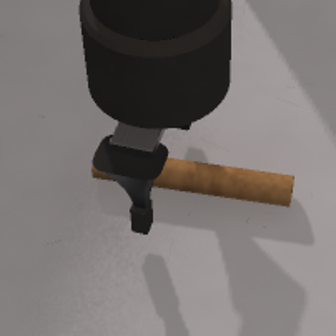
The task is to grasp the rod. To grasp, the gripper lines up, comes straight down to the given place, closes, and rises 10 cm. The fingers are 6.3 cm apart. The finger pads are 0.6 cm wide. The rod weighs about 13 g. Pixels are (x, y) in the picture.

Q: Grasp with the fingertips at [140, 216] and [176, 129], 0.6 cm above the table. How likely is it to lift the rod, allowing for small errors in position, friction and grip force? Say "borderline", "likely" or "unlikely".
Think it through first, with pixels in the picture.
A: Way in: clear.
The fingers overlap it by 1.0 cm from their tips.
Width at the pads: 1.5 cm
Once gripped, the pads press on it head-on.
Weight: about 13 g
Center of mass: [192, 176], 1.9 cm horizontally from the middle of where it's gripped
The pads can hold that.
Answer: likely
